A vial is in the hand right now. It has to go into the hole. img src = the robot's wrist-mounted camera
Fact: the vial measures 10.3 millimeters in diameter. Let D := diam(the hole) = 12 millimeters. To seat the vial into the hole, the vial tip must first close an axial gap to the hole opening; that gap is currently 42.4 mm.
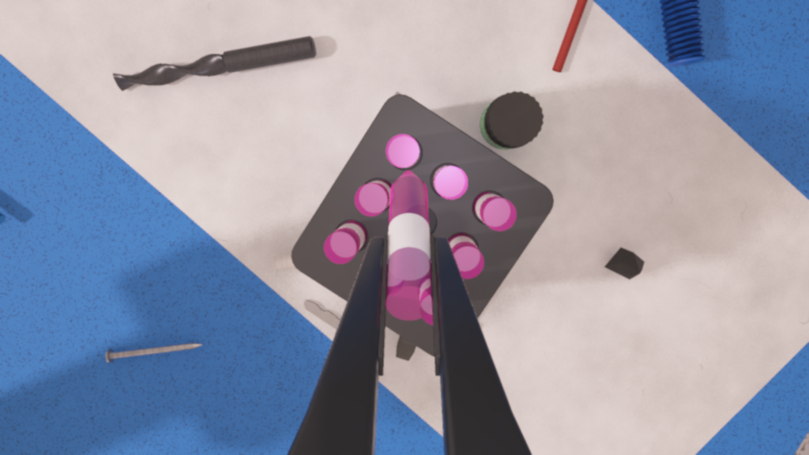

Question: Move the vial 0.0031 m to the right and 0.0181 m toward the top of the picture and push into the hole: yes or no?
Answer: No. That move goes the wrong way. Swing the vial's rear end 30° toward the top of the picture, pivoting on its tip. Shift the vial 0.0031 m to the right and 0.0181 m toward the bottom of the picture. Then push it straight in.
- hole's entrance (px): (419, 222)
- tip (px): (408, 174)
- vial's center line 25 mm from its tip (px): (408, 224)
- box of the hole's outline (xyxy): [403, 206, 436, 238]
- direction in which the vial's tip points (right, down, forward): [0.00, -0.59, 0.81]
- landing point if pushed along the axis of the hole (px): (411, 172)
